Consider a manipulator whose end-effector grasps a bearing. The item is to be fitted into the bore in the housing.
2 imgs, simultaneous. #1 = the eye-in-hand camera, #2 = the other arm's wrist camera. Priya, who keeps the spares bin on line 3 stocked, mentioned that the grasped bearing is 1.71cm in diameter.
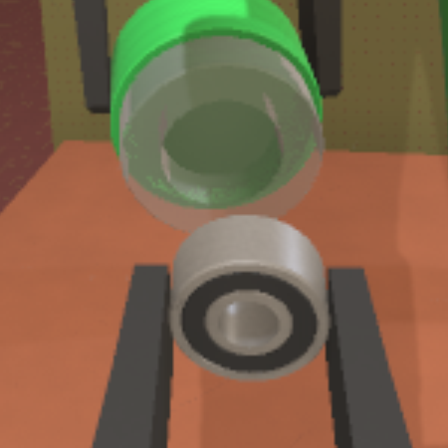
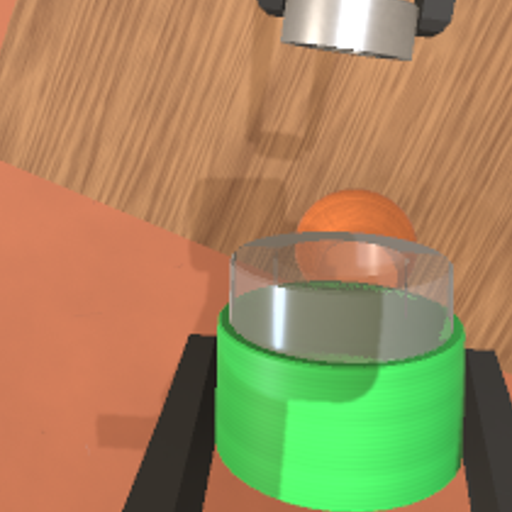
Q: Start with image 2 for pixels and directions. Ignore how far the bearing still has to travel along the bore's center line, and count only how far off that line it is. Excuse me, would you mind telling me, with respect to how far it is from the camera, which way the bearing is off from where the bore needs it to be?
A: Too near the camera
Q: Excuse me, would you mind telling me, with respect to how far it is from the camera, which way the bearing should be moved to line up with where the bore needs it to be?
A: Farther from the camera
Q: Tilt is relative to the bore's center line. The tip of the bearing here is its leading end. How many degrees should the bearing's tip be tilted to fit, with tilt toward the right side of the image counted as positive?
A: 7°
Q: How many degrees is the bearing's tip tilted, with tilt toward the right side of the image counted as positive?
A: -7°
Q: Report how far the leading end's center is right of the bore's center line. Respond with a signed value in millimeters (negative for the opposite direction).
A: 0.1
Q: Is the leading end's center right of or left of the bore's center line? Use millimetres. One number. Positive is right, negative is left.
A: 0.1
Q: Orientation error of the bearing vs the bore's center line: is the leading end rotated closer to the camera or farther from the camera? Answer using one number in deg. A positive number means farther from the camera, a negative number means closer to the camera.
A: -2
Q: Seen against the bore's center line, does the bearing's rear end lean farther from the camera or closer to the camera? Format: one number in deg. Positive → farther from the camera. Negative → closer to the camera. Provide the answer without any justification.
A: 2
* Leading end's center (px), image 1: [247, 275]
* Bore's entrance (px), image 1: [222, 154]
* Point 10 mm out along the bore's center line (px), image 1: [231, 199]
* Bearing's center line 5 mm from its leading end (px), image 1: [248, 309]
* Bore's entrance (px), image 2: [340, 256]
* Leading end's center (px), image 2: [345, 51]
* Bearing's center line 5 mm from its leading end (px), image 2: [350, 13]
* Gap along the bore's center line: 27.3 mm
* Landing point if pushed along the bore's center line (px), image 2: [341, 263]
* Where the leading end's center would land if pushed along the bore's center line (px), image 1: [221, 135]
